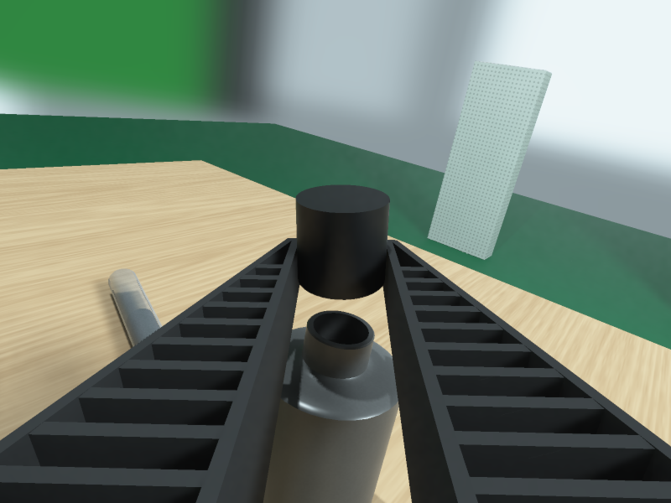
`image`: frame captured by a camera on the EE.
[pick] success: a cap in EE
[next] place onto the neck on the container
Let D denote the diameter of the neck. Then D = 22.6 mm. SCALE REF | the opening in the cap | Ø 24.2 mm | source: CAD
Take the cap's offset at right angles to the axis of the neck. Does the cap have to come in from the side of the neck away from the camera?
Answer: Yes
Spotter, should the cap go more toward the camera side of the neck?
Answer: Yes
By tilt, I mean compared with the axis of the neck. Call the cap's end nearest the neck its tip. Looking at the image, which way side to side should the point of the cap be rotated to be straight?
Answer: Left
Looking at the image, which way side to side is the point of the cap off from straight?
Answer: Right
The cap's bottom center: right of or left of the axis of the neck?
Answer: Left
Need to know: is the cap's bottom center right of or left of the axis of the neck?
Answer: Left
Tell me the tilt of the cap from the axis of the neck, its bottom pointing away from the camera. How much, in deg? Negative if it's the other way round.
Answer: +3.2
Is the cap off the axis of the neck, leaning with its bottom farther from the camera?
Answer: Yes
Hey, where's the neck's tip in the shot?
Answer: (341, 327)
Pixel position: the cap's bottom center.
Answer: (341, 278)
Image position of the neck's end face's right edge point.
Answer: (373, 334)
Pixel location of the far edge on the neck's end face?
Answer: (344, 311)
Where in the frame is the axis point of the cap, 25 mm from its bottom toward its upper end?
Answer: (342, 204)
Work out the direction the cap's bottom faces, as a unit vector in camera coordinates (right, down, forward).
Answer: [-0.01, 0.91, 0.41]
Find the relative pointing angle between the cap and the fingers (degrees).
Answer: 90.0 degrees
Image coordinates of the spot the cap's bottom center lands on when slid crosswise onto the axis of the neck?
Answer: (349, 285)
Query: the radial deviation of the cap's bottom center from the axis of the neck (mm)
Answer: 5 mm
